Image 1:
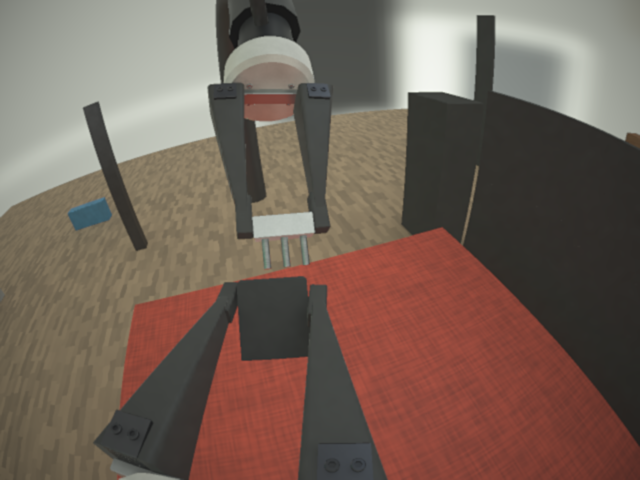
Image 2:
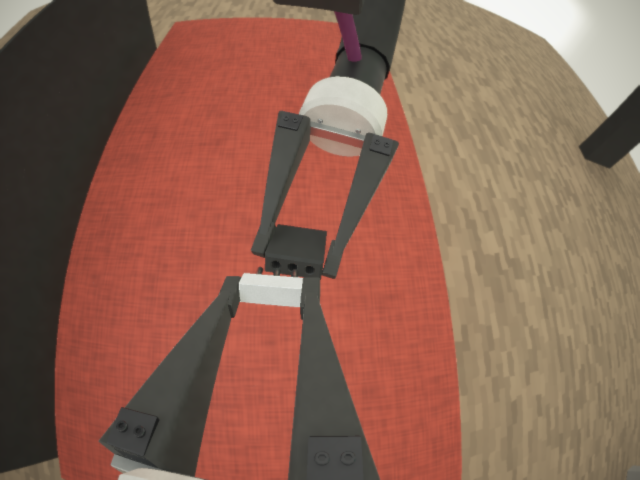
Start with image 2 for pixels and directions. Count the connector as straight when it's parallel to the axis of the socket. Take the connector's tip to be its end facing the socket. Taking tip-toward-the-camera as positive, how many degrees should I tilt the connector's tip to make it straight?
8 degrees
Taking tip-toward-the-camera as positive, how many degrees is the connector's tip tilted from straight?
-8 degrees
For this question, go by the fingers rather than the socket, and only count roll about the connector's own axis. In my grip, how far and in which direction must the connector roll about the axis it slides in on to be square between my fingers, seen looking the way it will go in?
4° counterclockwise
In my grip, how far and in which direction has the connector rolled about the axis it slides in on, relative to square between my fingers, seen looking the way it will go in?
4° clockwise
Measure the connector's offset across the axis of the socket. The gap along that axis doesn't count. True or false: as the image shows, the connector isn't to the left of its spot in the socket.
False
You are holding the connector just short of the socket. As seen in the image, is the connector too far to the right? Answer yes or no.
No
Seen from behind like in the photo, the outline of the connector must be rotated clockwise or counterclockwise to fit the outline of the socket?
clockwise
